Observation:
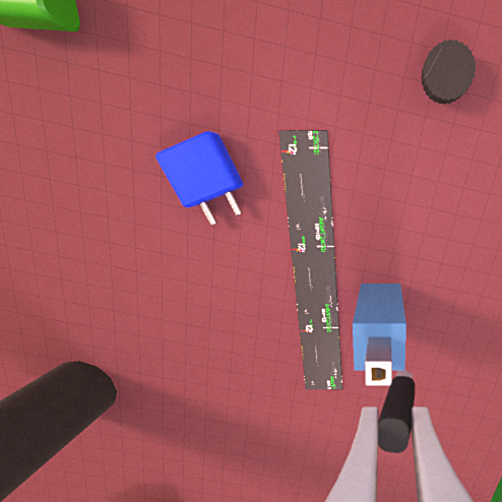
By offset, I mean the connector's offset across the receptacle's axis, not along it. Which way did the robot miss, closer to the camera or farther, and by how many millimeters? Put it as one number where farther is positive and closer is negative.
+1 mm
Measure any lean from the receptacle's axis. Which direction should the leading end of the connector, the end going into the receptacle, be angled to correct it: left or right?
left
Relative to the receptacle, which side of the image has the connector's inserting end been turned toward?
Right
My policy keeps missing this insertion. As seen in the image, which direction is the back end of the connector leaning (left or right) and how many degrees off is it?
Left, 8 degrees
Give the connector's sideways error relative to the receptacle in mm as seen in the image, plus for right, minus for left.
+13 mm
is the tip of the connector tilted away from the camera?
yes
